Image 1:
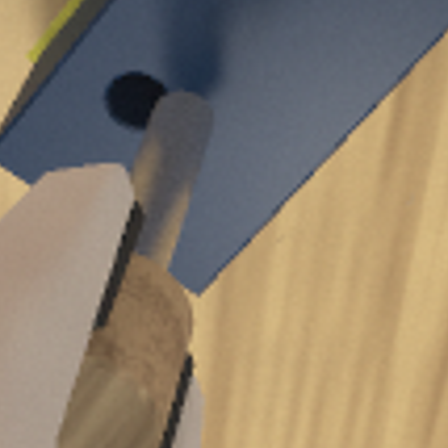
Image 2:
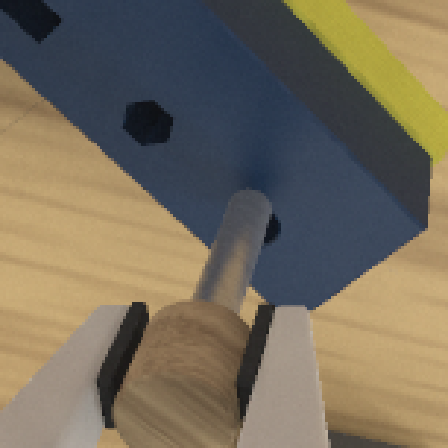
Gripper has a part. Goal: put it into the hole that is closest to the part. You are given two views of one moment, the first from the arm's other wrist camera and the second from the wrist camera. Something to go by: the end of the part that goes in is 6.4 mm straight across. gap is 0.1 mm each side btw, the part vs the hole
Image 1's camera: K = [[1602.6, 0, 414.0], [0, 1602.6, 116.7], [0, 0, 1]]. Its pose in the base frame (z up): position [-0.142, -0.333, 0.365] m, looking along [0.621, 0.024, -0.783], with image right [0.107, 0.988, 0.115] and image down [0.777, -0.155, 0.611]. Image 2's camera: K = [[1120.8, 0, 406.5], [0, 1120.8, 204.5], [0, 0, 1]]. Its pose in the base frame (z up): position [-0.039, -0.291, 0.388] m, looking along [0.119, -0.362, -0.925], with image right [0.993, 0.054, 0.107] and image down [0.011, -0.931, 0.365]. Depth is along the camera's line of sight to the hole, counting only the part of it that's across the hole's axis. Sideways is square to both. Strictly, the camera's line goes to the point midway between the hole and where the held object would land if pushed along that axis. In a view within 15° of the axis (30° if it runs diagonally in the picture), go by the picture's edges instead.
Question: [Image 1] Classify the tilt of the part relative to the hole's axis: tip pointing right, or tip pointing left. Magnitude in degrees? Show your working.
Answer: Tip at (185, 113)
30 mm back along its center line: (123, 286)
If it were straight, that would be at (124, 286)
The difference has a component of 1.0 px left
At about 11.64 px/mm, that's 1.0 / 11.64 = 0.1 mm
Its tail end leans asin(0.1 / 30) = 0° that way
Final answer: 0°

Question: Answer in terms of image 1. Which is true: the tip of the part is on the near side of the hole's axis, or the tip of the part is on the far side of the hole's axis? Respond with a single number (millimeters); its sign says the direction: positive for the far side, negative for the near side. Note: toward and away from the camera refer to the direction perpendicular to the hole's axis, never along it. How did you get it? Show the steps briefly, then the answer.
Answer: Image 1: tip at (185, 113), hole at (138, 102)
Image 2: tip at (251, 205), hole at (257, 226)
Let g be the gap along the axis, d the offset away from image 1's camera, and s the offset to the right in image 1
s ≈ 5.0 mm
In image 1 it looks -0.7 mm out along the axis: 0.53 g + 0.85 d - 0.02 s = -0.7
In image 2 it looks -1.8 mm across the axis (right is positive): 0.98 d + 0.22 s = -1.8
Solving: g = 3.6 mm, d = -3.0 mm
Final answer: -3.0
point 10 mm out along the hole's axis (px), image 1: (117, 151)
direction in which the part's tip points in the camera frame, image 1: [0.06, -0.50, 0.86]
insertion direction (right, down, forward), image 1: [0.05, -0.50, 0.86]
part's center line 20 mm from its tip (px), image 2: (224, 281)
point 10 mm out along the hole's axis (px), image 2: (245, 262)
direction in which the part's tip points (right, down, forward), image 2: [0.06, -0.50, 0.86]
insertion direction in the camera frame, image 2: [0.06, -0.50, 0.87]
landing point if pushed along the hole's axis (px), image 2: (255, 193)
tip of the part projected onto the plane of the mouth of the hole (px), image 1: (191, 96)
